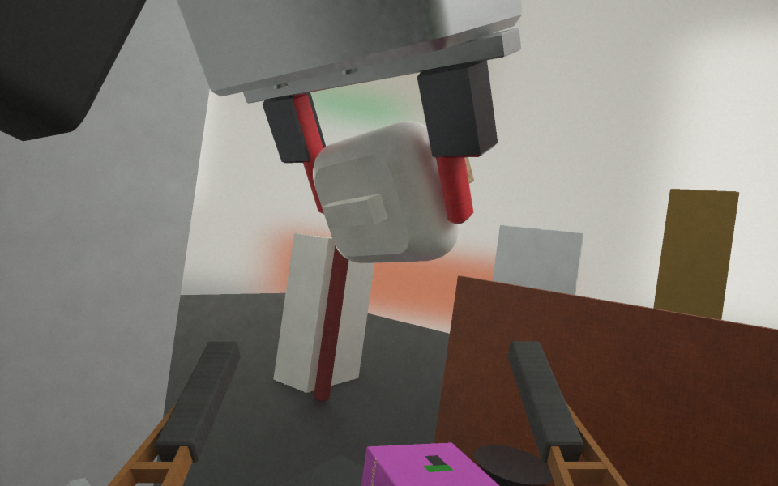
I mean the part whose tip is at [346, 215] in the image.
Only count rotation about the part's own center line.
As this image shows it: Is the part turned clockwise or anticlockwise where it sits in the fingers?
anticlockwise

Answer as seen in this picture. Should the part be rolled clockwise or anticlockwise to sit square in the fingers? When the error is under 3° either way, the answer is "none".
clockwise
